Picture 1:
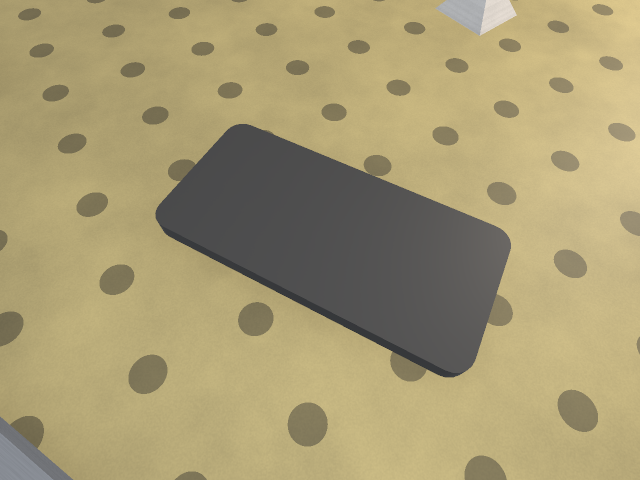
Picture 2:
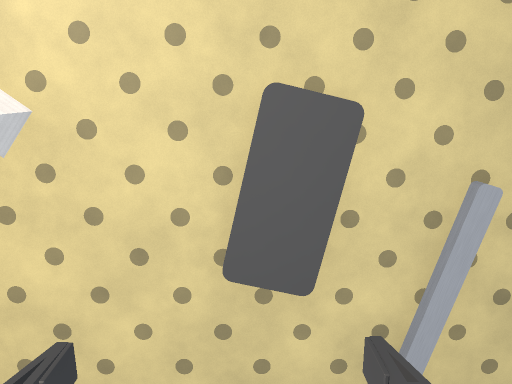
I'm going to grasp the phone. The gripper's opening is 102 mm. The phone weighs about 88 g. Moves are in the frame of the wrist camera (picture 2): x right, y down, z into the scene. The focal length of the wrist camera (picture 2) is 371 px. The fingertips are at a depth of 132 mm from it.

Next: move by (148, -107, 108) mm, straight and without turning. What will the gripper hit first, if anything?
Nothing
